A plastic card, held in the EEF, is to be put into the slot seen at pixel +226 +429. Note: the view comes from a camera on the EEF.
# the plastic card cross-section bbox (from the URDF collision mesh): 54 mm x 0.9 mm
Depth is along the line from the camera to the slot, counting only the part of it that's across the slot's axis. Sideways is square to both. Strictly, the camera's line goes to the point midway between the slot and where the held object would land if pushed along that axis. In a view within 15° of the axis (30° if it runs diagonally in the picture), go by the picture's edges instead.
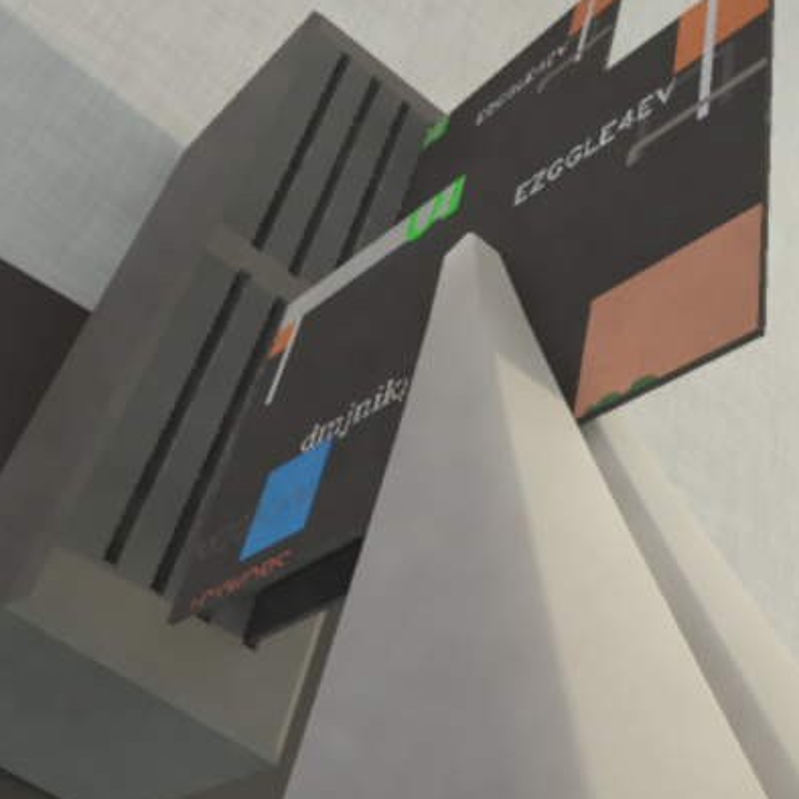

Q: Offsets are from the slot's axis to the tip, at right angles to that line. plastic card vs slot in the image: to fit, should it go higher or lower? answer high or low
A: high
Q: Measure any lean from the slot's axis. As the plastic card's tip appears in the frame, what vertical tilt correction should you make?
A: Tip tilted down
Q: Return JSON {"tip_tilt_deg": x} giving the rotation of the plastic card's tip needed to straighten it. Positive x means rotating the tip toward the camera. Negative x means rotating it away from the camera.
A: {"tip_tilt_deg": -2}
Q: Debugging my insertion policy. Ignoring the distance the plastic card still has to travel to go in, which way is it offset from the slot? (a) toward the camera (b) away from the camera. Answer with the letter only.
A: a
